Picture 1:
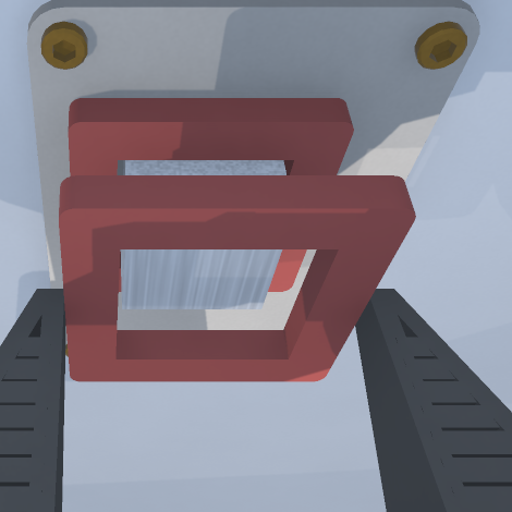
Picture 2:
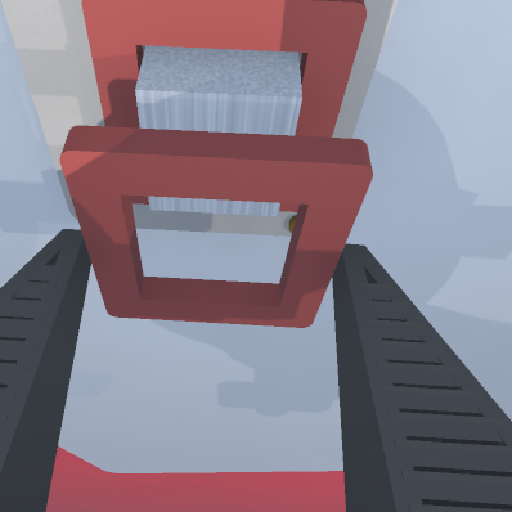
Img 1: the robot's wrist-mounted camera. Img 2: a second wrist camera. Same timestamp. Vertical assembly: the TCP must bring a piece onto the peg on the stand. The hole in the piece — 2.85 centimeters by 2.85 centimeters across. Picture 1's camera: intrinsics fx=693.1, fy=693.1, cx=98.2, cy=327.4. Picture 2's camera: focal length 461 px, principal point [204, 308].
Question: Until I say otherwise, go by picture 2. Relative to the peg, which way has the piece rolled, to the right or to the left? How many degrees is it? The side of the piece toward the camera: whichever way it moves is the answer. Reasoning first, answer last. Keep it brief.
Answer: Across its leading end, its midline runs from [94, 227] to [333, 240]
Matched to the peg, that would run from [94, 227] to [333, 240]
So it's rolled about 0°
=> 0°
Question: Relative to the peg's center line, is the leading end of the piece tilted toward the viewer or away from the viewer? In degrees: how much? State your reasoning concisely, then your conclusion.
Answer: If it were straight, the piece would be seen about 48° from end-on
It's seen about 48° from end-on
Its back end leans 48 - 48 = 0°
=> 0°
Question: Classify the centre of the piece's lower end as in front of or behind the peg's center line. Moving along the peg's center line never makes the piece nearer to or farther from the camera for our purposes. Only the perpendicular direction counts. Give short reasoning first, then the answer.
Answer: Picture 2: leading end at [213, 234], peg at [215, 161]
Picture 1: leading end at [210, 279], peg at [200, 266]
Let g be the gap along the axis, d the offset away from picture 2's camera, and s the offset to the right in picture 2
s ≈ 0.4 mm
In picture 2 it looks 12.8 mm out along the axis: 0.64 g + 0.77 d = 12.8
In picture 1 it looks 2.1 mm out along the axis: 0.79 g - 0.6 d - 0.12 s = 2.1
Solving: g = 9.4 mm, d = 8.8 mm
=> Behind
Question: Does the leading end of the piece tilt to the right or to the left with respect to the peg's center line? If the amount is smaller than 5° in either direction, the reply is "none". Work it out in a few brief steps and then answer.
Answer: Leading end at [213, 234]
10 mm back along its center line: [210, 277]
If it were straight, that would be at [210, 277]
The difference has a component of 0.0 px to the right
At about 5.8 px/mm, that's 0.0 / 5.8 = 0.0 mm
Its back end leans asin(0.0 / 10) = 0° that way
=> none
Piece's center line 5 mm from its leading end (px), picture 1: [213, 306]
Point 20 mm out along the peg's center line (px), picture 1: [210, 368]
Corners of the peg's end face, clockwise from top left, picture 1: [126, 214], [294, 214], [261, 309], [121, 309]
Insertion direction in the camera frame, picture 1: [0.00, -0.84, 0.54]
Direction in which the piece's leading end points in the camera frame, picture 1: [0.00, -0.84, 0.54]
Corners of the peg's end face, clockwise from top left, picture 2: [135, 89], [302, 97], [277, 216], [149, 209]
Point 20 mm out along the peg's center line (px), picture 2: [209, 247]
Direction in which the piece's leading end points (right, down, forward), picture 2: [0.06, -0.84, 0.54]
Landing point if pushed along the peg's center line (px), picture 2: [215, 198]
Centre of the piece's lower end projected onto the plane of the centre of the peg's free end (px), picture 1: [205, 232]
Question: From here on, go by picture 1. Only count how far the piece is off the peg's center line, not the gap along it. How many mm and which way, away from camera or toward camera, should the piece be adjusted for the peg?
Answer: 8.7 mm away from the camera.
